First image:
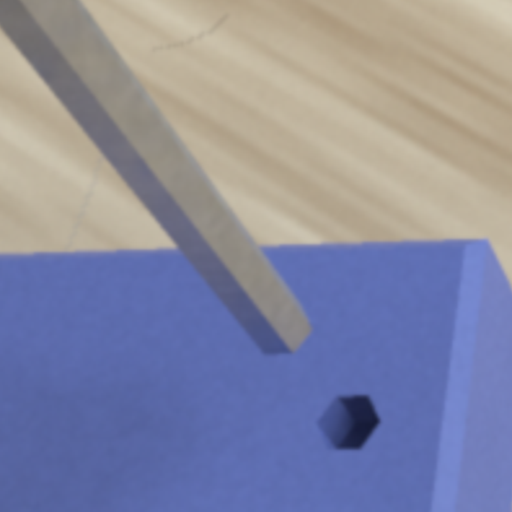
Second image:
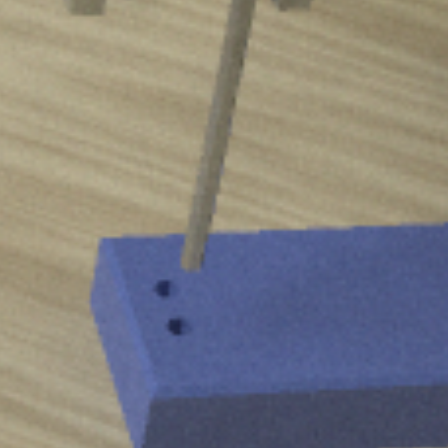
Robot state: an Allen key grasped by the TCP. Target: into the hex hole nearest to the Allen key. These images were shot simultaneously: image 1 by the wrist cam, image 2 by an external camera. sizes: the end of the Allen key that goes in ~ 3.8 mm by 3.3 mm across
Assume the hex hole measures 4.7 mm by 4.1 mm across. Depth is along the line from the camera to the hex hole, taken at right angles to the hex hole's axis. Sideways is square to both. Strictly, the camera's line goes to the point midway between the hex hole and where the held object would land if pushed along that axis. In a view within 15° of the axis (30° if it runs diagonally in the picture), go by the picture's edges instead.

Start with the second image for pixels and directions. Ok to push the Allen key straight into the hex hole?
Yes. It's lined up and straight, so guide it straight in.
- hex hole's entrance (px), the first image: (348, 422)
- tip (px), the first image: (284, 331)
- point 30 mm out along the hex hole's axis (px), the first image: (177, 202)
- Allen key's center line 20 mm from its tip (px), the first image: (155, 162)
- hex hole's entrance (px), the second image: (179, 326)
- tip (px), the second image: (191, 265)
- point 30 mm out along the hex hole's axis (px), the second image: (207, 187)
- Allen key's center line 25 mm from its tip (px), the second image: (215, 145)
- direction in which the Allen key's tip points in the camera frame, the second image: [-0.08, 0.74, 0.66]
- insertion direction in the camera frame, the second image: [-0.08, 0.74, 0.66]
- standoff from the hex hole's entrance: 13.7 mm
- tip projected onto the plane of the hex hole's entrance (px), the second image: (178, 327)
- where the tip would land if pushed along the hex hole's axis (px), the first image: (351, 419)
